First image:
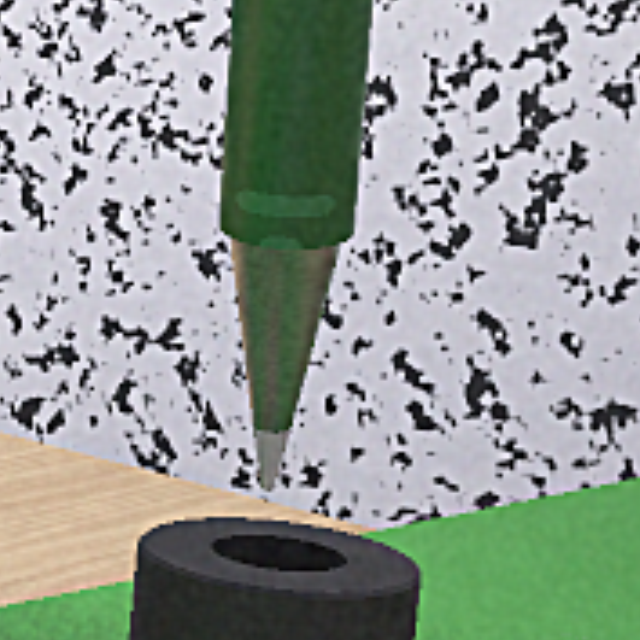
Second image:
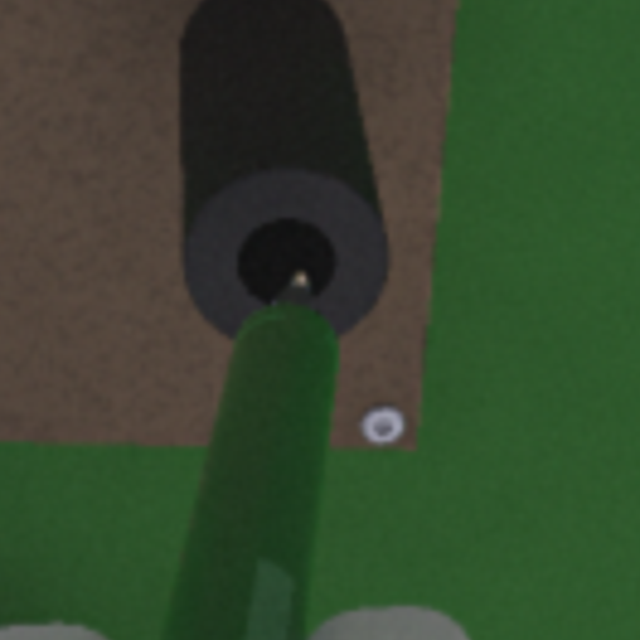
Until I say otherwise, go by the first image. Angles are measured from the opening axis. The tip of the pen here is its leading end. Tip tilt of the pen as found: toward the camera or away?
As found, the tip is tilted 11.0° away from the camera.
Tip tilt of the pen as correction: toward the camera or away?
As correction, the tip should be tilted 11.0° toward the camera.
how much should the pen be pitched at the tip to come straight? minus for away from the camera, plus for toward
+11.0°
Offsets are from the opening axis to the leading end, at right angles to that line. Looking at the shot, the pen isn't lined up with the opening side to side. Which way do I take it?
Right
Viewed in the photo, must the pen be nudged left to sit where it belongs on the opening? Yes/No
No
